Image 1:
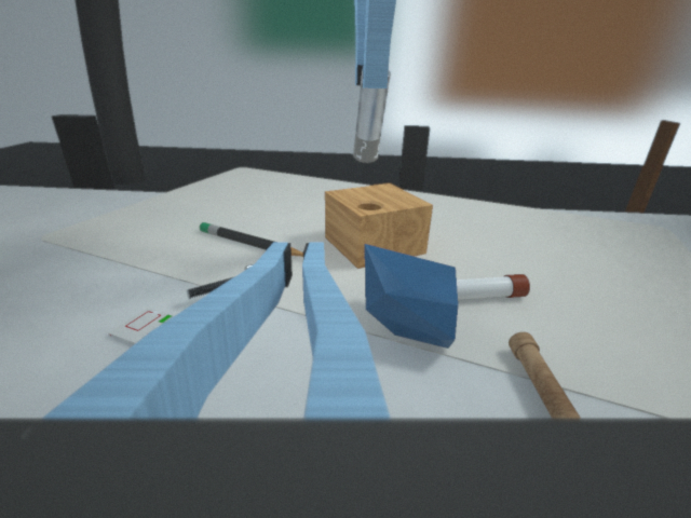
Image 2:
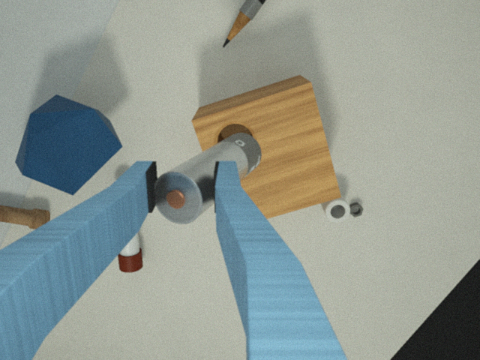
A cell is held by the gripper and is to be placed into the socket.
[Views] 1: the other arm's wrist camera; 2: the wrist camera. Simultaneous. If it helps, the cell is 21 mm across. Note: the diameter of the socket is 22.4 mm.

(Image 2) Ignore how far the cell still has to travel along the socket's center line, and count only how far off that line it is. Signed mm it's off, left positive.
-4.1 mm

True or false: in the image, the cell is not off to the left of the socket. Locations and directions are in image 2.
True

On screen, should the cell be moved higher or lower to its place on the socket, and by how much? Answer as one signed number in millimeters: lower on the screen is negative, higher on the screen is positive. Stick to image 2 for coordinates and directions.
-5.0 mm

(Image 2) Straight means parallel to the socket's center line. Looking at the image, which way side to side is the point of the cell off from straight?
Right

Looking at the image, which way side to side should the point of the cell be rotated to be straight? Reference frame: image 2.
Left
